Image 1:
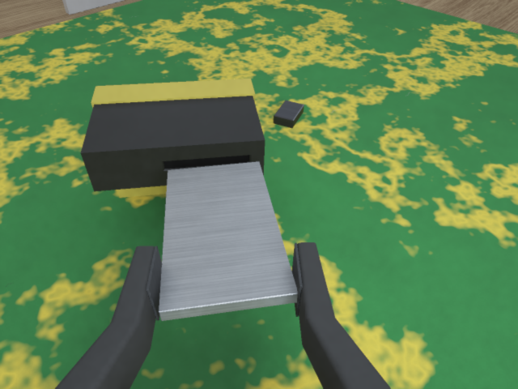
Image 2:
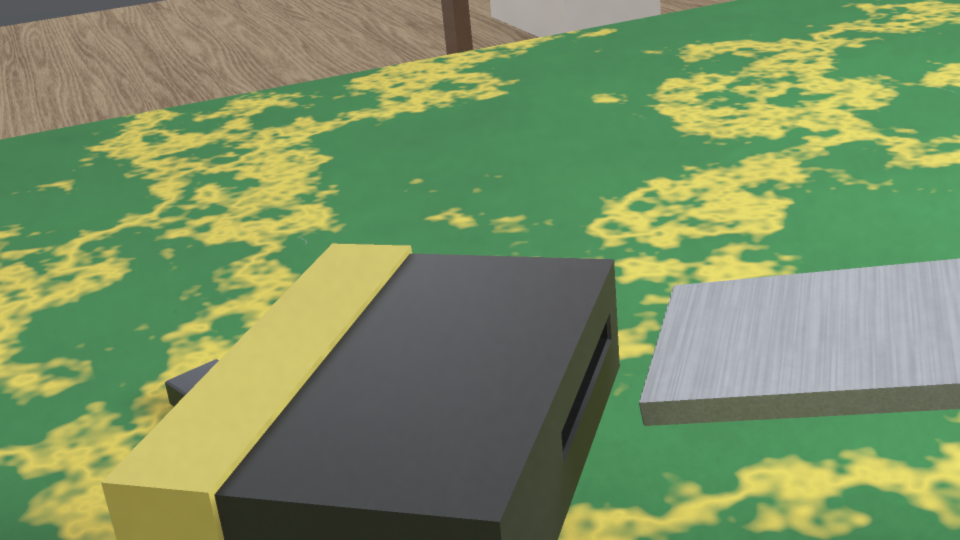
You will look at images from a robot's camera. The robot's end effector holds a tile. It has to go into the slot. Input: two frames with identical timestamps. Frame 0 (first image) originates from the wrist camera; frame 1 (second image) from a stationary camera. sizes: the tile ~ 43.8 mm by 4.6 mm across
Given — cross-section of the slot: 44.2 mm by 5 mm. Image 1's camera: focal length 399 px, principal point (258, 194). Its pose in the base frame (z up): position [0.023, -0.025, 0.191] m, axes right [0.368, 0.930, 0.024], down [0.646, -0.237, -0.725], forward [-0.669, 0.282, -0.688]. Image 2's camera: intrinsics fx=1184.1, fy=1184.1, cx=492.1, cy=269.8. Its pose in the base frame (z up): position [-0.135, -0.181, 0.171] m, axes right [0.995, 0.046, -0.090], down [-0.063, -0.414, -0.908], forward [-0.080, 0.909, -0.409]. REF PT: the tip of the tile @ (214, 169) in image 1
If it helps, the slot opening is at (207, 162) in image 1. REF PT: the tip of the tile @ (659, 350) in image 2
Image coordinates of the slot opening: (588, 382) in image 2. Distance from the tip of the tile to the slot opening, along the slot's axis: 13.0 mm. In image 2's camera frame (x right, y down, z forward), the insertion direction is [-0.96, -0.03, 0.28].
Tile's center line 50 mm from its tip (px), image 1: (222, 238)
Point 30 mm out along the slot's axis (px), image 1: (211, 203)
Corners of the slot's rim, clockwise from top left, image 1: (163, 162), (249, 155), (249, 163), (164, 170)
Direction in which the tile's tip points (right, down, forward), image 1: [-0.15, -0.57, 0.81]
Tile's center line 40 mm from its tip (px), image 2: (887, 332)
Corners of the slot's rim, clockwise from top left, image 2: (609, 316), (610, 338), (564, 458), (562, 434)
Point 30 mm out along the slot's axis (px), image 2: (752, 391)
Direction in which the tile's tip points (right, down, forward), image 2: [-0.94, 0.10, 0.34]
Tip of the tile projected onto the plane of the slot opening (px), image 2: (590, 346)
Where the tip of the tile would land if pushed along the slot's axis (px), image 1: (212, 153)
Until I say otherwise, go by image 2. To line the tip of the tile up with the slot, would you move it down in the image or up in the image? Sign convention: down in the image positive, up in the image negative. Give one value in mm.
6.6
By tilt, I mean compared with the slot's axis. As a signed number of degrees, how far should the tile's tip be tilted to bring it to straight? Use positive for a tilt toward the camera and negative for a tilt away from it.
+4.2°
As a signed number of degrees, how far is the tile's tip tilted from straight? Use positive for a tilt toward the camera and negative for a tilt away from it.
-4.2°
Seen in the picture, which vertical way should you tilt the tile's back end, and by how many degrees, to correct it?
Down, 7.0°
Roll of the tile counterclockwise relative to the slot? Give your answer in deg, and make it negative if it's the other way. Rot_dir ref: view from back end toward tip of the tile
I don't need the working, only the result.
1.3
